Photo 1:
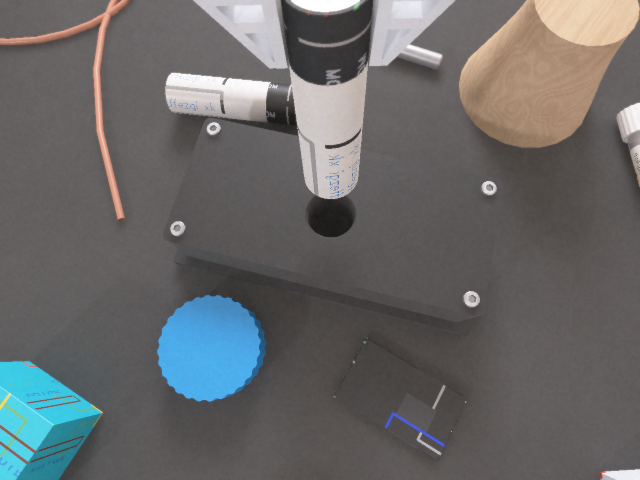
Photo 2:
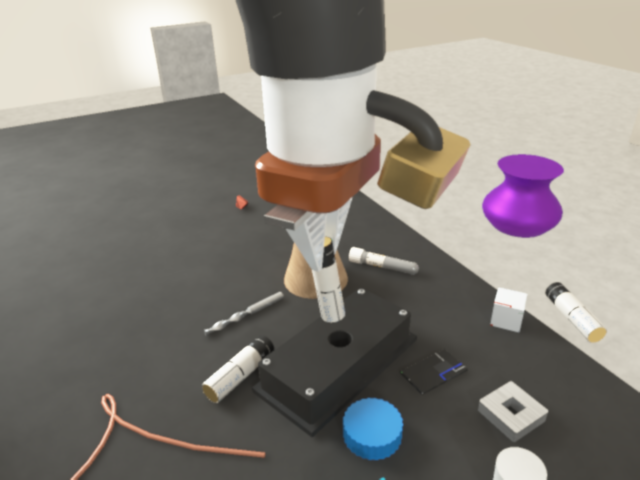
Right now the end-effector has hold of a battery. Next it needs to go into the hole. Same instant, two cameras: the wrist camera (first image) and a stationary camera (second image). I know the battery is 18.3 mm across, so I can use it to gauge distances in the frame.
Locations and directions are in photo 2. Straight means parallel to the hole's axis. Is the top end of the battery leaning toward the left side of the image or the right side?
Left side
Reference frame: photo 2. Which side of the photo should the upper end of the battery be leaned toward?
The right.
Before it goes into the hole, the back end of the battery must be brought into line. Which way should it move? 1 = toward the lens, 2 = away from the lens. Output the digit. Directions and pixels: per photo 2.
1
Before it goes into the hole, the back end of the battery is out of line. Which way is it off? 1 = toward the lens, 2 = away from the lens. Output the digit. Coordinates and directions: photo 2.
2
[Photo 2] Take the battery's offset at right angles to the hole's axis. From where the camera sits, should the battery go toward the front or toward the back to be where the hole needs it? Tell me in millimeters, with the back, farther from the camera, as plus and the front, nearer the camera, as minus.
-3 mm
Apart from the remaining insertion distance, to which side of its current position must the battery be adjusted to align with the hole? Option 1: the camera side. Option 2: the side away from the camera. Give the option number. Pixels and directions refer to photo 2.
1
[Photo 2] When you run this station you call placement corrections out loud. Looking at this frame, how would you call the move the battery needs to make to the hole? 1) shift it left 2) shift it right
2
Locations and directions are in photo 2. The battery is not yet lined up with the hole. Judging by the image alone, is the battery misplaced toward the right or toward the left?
Toward the left
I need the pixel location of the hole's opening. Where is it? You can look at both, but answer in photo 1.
[330, 214]
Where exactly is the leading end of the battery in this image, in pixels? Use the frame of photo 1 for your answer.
[331, 176]
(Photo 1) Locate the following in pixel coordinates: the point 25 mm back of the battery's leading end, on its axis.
[330, 126]
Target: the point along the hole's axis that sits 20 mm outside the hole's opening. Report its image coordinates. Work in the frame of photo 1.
[330, 193]
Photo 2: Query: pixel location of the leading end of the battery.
[333, 315]
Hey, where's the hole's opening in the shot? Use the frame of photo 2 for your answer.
[340, 338]
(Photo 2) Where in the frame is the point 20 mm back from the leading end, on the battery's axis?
[329, 293]
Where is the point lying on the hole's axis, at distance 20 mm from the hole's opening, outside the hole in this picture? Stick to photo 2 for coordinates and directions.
[340, 319]
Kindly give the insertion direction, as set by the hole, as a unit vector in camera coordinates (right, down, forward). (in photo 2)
[0.02, 0.85, 0.53]
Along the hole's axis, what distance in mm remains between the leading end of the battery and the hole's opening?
22 mm
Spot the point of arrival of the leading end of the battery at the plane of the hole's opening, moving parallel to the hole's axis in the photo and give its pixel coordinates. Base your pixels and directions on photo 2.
[333, 336]
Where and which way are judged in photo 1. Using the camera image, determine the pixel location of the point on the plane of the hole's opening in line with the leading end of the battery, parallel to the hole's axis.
[331, 200]
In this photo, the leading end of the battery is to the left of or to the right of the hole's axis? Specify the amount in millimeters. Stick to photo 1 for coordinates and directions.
0 mm
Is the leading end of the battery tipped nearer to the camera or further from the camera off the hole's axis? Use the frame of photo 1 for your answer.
nearer
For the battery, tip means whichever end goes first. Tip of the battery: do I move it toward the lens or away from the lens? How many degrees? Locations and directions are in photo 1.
Away from the lens, 9°
